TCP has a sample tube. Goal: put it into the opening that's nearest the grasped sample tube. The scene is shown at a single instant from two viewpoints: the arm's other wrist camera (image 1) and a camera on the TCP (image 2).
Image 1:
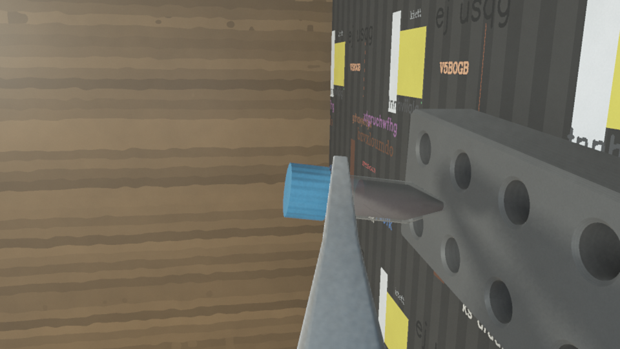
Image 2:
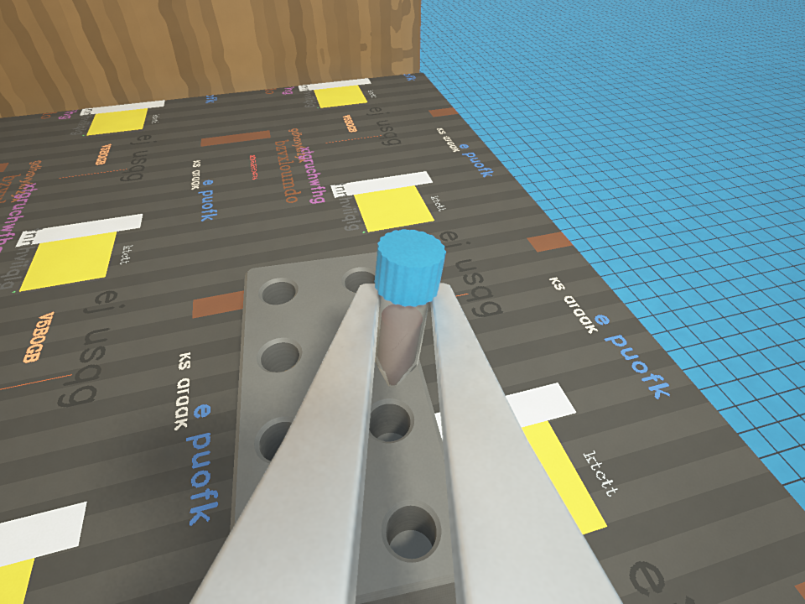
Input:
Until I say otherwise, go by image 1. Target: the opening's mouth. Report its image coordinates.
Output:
(513, 202)
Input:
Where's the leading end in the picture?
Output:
(443, 206)
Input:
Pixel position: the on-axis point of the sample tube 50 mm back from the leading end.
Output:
(306, 191)
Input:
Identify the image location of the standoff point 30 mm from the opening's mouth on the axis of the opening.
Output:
(438, 205)
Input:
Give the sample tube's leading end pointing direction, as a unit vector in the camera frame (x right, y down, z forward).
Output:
[0.98, 0.11, 0.16]
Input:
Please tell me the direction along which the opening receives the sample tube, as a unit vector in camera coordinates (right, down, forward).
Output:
[0.98, -0.03, 0.18]
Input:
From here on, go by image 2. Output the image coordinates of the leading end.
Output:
(392, 383)
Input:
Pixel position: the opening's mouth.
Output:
(389, 420)
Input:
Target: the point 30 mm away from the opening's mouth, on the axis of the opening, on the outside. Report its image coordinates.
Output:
(386, 374)
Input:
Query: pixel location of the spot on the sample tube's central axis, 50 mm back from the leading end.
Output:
(409, 267)
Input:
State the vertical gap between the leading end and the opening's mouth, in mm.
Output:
30.0 mm
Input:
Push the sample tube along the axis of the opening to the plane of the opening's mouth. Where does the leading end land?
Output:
(394, 428)
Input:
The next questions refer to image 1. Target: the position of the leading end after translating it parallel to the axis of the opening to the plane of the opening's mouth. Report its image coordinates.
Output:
(520, 203)
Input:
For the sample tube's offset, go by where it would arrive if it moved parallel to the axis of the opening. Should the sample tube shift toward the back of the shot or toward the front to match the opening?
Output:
Toward the back
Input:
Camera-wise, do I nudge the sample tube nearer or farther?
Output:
farther
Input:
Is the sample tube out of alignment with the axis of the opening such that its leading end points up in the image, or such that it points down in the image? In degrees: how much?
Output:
down, 8°
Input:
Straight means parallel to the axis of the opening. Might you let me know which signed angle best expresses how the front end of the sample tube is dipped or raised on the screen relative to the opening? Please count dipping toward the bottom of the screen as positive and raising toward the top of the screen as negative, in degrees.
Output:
+8°
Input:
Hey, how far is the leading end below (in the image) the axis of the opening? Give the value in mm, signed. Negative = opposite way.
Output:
0.3
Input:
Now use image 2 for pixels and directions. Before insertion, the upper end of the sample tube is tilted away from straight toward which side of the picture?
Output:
Right
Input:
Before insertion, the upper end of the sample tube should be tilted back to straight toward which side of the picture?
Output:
Left
